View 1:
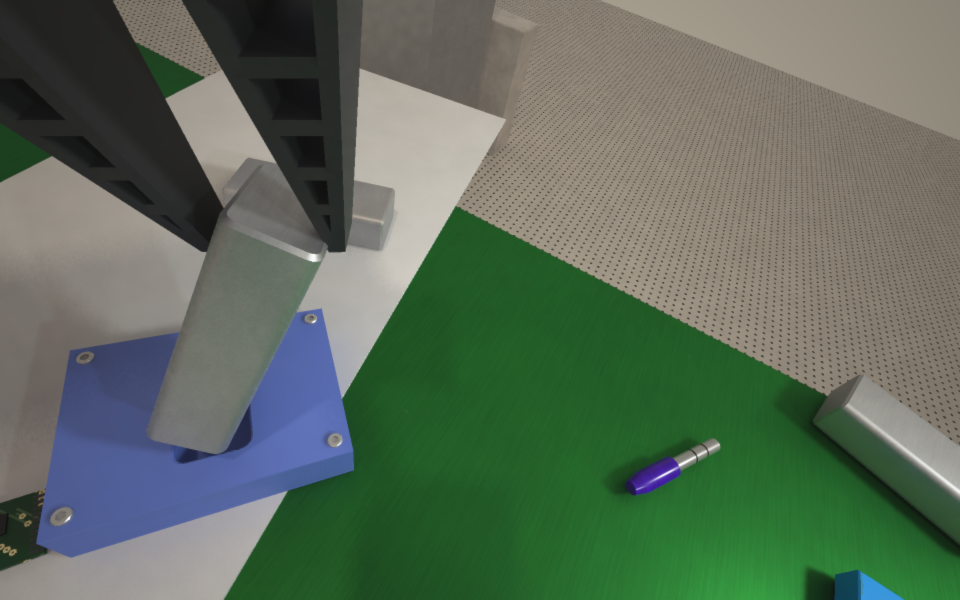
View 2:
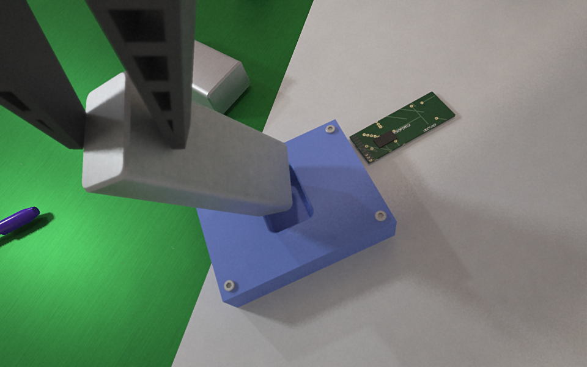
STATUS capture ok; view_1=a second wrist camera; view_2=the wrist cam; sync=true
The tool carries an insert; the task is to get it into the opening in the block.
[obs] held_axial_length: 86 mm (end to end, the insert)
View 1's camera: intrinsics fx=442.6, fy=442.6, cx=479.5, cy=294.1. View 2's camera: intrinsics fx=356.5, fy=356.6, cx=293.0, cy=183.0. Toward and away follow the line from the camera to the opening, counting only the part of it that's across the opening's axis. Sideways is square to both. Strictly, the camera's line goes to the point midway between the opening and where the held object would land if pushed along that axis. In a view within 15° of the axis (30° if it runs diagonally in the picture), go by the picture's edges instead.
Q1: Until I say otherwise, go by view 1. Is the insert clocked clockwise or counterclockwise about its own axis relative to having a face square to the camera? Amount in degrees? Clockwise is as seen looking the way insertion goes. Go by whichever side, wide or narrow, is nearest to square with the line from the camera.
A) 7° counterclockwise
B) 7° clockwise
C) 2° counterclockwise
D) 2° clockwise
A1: D
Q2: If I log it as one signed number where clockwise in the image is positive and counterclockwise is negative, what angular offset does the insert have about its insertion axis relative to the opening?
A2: 21°
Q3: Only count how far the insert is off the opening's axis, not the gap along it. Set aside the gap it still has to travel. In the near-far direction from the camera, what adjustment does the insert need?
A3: Move it farther from the camera.
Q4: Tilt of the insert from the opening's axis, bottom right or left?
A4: Left
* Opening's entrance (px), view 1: [211, 409]
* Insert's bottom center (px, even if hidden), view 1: [205, 405]
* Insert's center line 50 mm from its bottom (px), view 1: [248, 303]
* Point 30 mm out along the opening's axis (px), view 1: [187, 366]
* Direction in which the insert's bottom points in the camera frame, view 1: [-0.54, 0.70, 0.47]
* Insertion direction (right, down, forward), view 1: [-0.20, 0.64, 0.74]
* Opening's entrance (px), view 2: [281, 196]
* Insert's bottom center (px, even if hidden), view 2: [271, 179]
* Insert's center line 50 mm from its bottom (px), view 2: [194, 157]
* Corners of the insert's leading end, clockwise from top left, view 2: [253, 155], [285, 144], [292, 207], [257, 215]
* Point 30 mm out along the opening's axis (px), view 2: [265, 168]
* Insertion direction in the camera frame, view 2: [0.20, 0.44, 0.87]
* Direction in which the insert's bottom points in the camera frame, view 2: [0.54, 0.16, 0.83]
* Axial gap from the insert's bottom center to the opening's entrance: 11.7 mm
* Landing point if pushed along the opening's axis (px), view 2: [277, 189]
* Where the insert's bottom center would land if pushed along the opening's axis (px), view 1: [213, 419]
